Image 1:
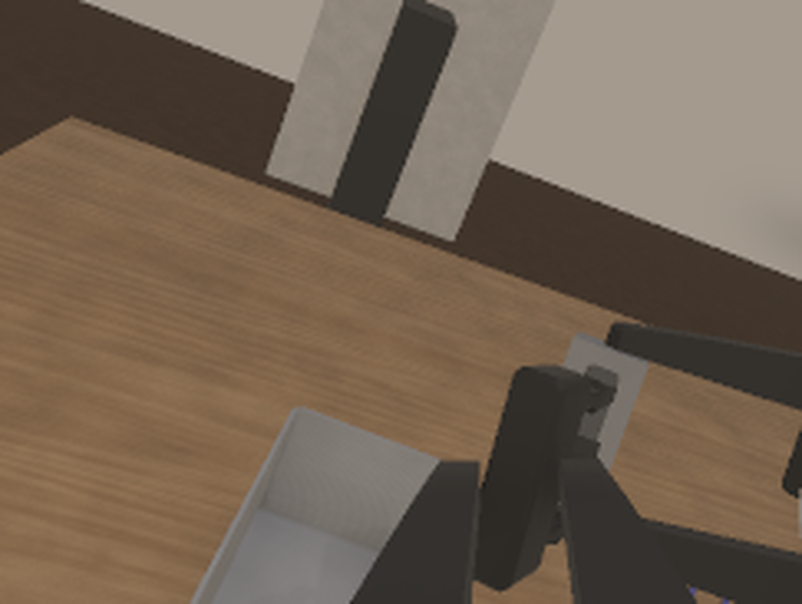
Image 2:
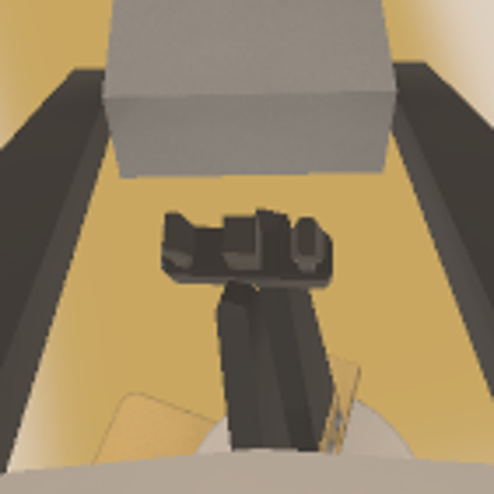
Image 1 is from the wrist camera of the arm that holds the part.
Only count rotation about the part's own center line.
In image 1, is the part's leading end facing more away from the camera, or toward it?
away
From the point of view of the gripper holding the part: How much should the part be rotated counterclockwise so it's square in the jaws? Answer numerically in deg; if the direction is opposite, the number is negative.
19
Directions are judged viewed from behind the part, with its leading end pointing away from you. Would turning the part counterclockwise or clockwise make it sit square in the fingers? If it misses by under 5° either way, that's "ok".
counterclockwise
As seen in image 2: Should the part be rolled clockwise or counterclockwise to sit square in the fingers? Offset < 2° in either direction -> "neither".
clockwise
